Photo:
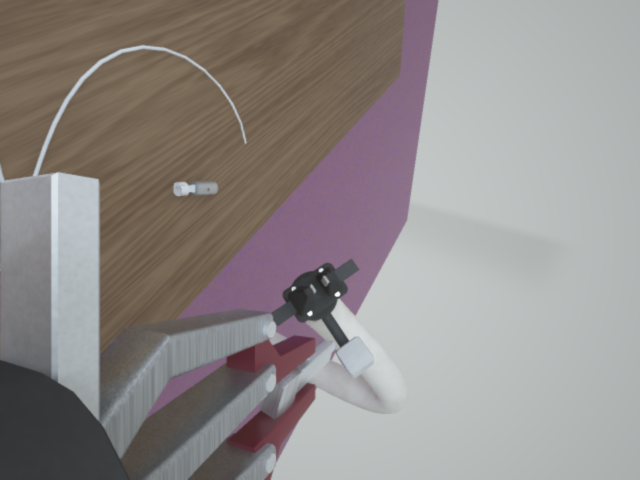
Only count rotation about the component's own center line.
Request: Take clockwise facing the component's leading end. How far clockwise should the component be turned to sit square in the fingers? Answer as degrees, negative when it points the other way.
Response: +18
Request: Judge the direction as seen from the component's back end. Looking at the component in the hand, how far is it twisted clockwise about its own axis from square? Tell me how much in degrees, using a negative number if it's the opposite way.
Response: +18
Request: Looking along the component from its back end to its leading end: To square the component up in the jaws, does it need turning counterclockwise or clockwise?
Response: counterclockwise
